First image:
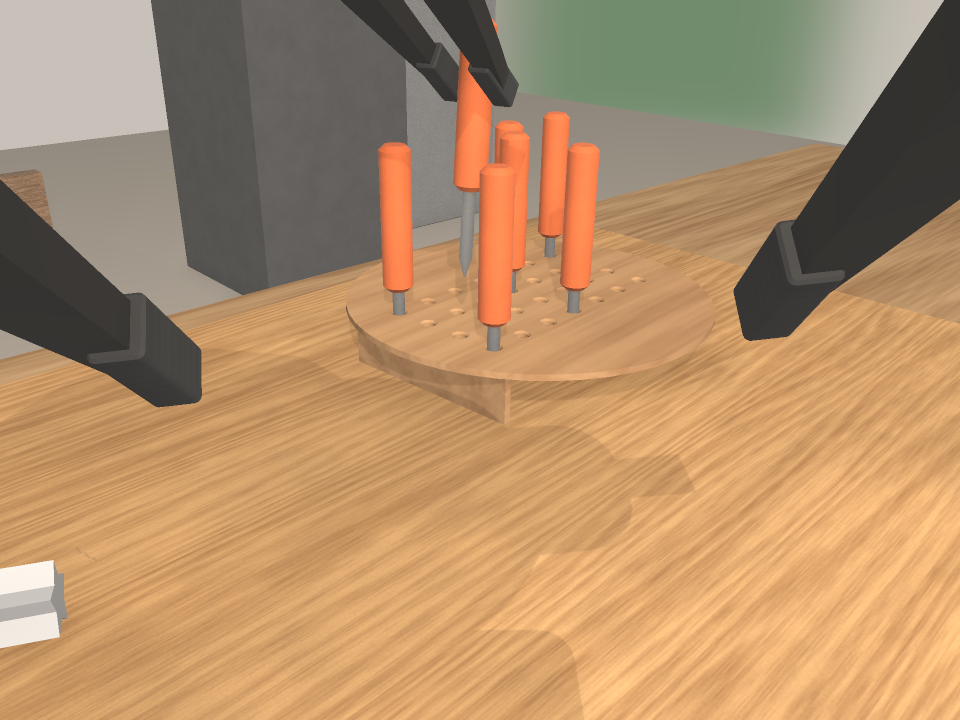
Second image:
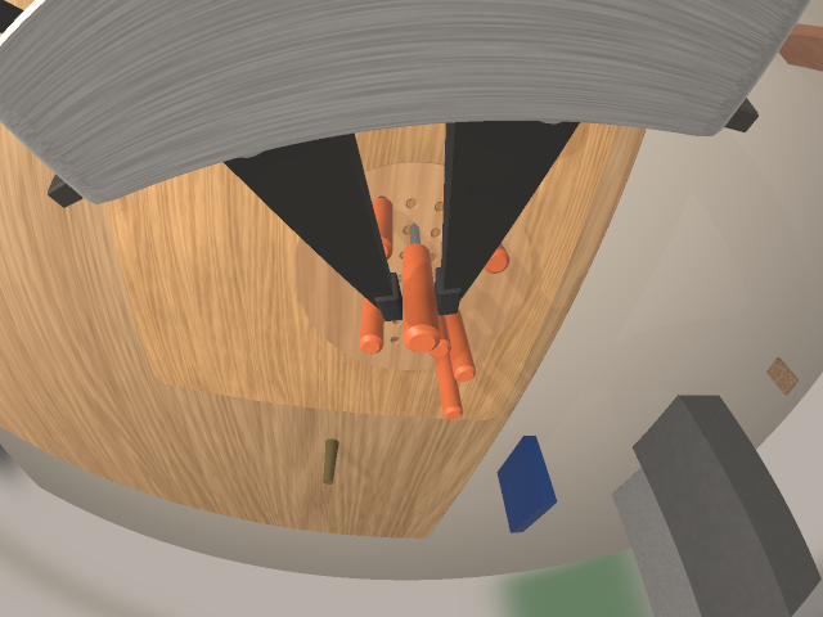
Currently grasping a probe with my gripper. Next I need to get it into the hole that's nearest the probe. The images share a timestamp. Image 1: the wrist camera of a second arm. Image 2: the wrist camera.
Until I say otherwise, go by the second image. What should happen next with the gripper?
Swing the probe's rear end 3° toward the viewer, pivoting on its tip. Move the probe 3 mm toward the viewer. Then push it straight in.
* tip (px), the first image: (464, 276)
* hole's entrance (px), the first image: (460, 334)
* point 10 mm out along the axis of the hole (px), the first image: (460, 310)
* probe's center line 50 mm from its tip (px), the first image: (472, 141)
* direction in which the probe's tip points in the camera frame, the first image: [-0.06, 0.92, 0.40]
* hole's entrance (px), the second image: (411, 204)
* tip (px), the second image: (414, 223)
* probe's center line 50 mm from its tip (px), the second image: (417, 274)
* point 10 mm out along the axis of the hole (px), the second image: (412, 209)
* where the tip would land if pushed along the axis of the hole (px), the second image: (412, 209)
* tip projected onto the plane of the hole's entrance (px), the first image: (464, 332)
